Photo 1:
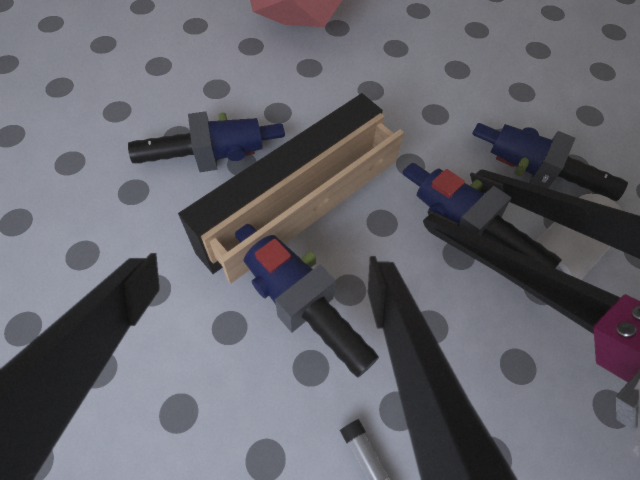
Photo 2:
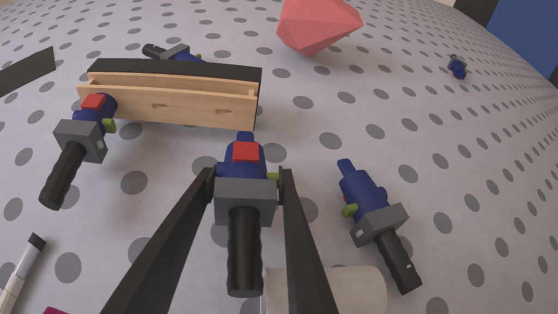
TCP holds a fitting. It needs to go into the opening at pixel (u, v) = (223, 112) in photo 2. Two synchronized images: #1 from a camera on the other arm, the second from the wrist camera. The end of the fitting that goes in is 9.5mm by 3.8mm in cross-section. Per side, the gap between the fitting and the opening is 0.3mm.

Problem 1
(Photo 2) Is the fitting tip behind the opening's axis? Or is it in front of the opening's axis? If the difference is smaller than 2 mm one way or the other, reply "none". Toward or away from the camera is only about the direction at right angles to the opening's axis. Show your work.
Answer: Photo 2: tip at [245, 133], opening at [223, 112]
Photo 1: tip at [407, 168], opening at [376, 164]
Let g be the gap along the axis, d the offset away from photo 2's camera, and s the offset to the right in photo 2
s ≈ 13.7 mm
In photo 2 it looks 8.5 mm out along the axis: 0.65 g + 0.76 d - 0.05 s = 8.5
In photo 1 it looks 13.5 mm out along the axis: 0.93 g + 0.29 d + 0.21 s = 13.5
Solving: g = 10.4 mm, d = 3.2 mm
=> Behind
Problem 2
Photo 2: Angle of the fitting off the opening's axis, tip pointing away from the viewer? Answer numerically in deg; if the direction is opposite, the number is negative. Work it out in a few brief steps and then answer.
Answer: If it were straight, the fitting would be seen about 44° from end-on
It's seen about 40° from end-on
Its tail end leans 44 - 40 = 4° toward the viewer, so its tip points away from the viewer
=> 4
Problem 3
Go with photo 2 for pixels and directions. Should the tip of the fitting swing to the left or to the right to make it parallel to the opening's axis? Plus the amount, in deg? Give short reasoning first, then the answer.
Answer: Tip at [245, 133]
50 mm back along its center line: [244, 210]
If it were straight, that would be at [237, 214]
The difference has a component of 6.2 px to the right
At about 2.35 px/mm, that's 6.2 / 2.35 = 2.6 mm
Its tail end leans asin(2.6 / 50) = 3° that way, so its tip points to the left
=> Right, 3°
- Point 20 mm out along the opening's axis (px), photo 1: [404, 188]
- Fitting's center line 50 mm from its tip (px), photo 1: [487, 223]
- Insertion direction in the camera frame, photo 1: [-0.66, -0.67, 0.34]
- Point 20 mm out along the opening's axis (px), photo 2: [218, 137]
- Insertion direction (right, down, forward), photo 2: [-0.01, -0.75, 0.66]
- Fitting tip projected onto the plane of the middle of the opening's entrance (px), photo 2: [246, 120]
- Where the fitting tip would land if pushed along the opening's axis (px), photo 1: [393, 155]
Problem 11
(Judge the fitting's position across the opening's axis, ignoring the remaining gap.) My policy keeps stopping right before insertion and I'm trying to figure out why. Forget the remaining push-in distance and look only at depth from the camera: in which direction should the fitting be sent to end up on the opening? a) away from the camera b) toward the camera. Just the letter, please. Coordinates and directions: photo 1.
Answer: b
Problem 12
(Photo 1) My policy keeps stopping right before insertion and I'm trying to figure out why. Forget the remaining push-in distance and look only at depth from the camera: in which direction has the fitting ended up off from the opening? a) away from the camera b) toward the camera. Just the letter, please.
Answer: a
